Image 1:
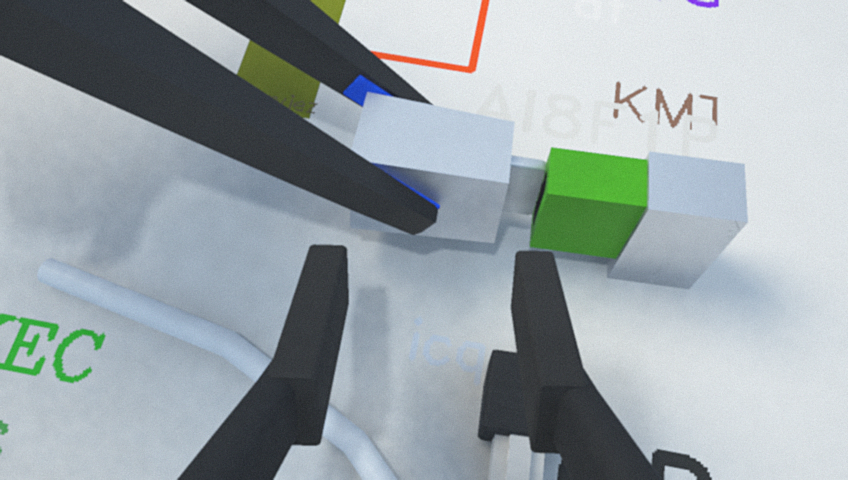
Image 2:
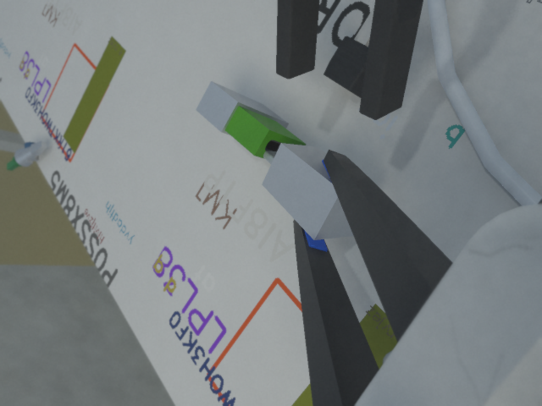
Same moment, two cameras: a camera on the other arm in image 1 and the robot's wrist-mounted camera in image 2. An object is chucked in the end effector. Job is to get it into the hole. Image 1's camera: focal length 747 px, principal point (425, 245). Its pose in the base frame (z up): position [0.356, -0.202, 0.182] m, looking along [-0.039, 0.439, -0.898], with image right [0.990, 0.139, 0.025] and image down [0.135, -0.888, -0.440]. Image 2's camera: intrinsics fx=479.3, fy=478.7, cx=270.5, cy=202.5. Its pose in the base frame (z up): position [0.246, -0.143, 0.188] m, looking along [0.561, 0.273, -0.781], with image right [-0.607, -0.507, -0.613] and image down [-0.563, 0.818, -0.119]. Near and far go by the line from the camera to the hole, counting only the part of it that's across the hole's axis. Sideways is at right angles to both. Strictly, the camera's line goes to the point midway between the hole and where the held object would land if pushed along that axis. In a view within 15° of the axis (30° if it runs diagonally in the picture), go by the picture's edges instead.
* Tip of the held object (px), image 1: (538, 188)
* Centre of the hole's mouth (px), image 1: (539, 199)
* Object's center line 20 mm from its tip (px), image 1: (458, 176)
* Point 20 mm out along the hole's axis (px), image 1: (458, 188)
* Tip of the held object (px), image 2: (278, 155)
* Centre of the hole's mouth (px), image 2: (281, 149)
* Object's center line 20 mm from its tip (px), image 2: (306, 179)
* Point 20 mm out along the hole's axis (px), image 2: (311, 173)
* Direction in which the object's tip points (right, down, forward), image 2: [-0.59, -0.57, 0.57]
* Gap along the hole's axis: 0.5 mm
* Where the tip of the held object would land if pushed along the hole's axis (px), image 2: (277, 154)
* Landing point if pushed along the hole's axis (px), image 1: (540, 189)

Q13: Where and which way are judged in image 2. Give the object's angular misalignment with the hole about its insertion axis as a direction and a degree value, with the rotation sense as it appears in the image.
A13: anticlockwise 10 deg

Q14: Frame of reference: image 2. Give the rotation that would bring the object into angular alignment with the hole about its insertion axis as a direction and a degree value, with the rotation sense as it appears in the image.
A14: clockwise 10 deg

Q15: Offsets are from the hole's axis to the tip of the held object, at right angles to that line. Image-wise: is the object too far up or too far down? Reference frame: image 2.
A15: Too far down

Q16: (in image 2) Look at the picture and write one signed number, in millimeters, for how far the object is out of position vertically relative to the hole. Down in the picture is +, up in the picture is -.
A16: +2.7 mm

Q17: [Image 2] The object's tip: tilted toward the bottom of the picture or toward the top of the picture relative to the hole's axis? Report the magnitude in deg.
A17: 1° up

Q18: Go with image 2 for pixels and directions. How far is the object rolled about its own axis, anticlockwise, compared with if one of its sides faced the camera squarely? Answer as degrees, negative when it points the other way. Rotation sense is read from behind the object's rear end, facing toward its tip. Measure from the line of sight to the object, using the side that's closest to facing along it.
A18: 24

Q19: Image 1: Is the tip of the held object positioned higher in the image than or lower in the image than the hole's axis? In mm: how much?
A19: 2.6 mm higher

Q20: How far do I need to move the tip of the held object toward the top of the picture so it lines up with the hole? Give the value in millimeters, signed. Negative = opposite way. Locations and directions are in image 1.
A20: -2.6
